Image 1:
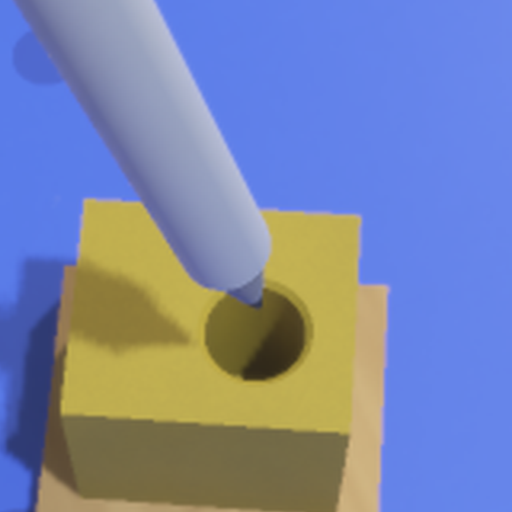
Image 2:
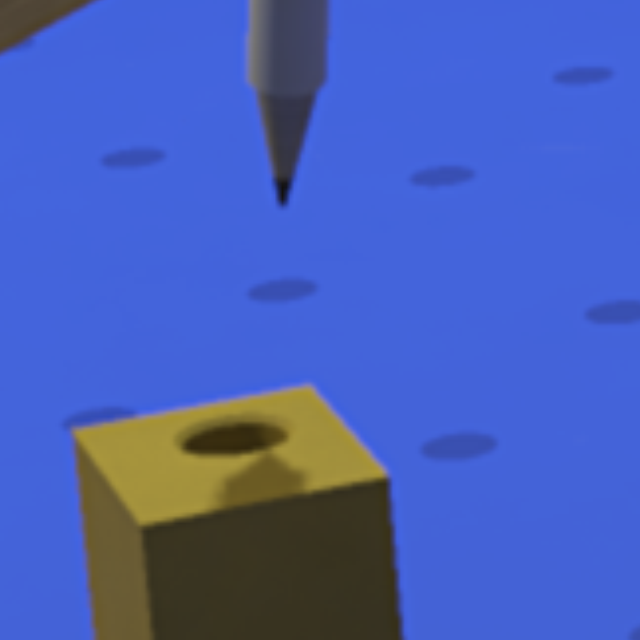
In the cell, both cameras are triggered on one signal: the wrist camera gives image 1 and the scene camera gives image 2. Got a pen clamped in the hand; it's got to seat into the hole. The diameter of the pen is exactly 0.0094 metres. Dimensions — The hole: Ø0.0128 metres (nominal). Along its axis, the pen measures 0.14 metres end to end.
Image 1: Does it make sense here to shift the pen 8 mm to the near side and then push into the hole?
No. That move goes the wrong way. Tilt the pen's rear end 12° right and 3° to the far side, pivoting on its bottom. Shift the pen 8 mm to the far side. Then slide it straight in.
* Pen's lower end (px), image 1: [257, 305]
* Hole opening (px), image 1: [255, 331]
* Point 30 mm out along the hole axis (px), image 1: [258, 226]
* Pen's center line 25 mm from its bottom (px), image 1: [208, 217]
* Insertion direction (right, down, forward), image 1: [0.03, 0.39, 0.92]
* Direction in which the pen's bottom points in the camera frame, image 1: [0.24, 0.34, 0.91]
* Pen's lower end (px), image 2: [282, 205]
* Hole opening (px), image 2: [234, 435]
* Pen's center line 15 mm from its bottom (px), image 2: [286, 95]
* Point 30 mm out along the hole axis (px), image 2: [212, 201]
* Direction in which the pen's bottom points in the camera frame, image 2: [-0.13, 0.91, 0.40]
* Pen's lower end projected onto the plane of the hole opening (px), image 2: [302, 420]
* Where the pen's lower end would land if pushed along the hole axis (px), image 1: [254, 394]
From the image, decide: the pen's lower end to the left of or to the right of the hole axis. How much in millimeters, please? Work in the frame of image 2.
Right, 8 mm
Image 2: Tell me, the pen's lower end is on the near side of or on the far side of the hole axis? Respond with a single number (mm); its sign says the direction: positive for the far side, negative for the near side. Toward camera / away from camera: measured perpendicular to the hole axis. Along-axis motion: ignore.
+2
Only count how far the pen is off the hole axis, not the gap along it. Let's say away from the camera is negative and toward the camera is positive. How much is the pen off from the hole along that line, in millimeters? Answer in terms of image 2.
-2 mm
